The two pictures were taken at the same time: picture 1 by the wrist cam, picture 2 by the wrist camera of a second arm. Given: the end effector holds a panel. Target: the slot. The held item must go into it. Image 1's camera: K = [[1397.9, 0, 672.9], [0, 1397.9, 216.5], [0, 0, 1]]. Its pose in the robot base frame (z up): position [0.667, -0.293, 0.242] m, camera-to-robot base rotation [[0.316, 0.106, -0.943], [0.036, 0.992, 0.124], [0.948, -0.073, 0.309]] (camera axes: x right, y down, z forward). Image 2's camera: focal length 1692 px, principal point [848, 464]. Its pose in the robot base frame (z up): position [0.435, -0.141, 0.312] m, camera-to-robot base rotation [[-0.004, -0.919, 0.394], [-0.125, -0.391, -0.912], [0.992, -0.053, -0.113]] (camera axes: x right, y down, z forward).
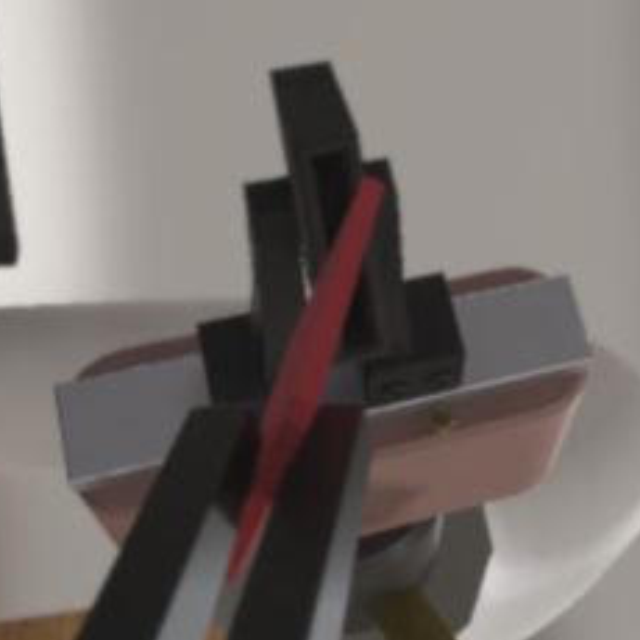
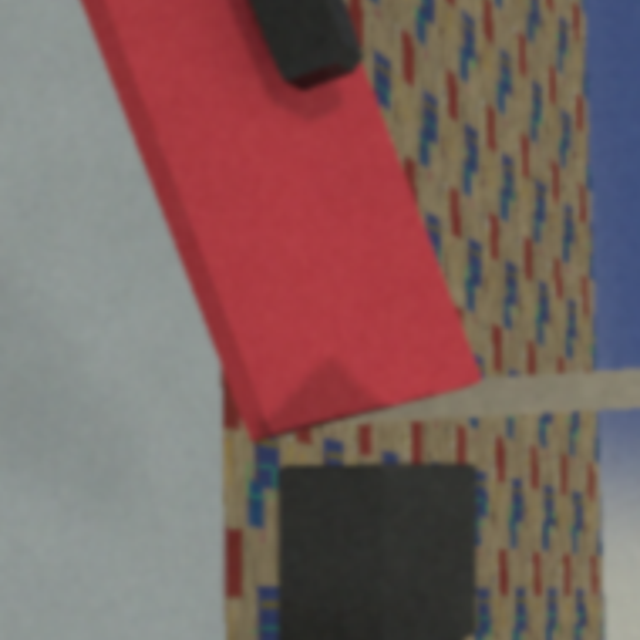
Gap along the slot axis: 4.7 mm
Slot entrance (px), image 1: [344, 256]

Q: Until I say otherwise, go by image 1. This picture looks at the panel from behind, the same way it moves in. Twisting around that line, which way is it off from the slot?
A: Clockwise.
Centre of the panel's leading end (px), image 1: [335, 265]
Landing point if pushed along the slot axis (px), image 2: [376, 464]
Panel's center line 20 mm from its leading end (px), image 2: [293, 192]
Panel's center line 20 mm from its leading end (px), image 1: [300, 373]

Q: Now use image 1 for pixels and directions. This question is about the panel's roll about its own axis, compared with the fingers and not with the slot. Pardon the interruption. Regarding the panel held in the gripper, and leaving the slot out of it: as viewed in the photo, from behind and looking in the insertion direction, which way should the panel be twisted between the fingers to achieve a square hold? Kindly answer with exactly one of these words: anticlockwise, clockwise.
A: anticlockwise

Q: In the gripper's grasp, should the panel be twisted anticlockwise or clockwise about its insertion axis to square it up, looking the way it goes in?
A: Anticlockwise
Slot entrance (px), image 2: [388, 464]
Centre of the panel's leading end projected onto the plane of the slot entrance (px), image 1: [329, 245]
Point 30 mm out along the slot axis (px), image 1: [391, 399]

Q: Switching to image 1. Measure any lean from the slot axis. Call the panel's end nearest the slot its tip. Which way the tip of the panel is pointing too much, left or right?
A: It points too much to the right.
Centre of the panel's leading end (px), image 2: [376, 410]
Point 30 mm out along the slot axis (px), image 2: [387, 113]

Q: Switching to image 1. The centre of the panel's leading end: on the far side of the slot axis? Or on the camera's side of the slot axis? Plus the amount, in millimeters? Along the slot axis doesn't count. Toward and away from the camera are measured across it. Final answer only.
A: 2.2 mm to the camera's side

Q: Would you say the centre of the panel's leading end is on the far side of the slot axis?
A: No

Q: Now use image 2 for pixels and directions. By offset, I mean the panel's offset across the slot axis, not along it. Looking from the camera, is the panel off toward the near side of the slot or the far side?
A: Far side

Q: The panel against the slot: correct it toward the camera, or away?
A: toward the camera
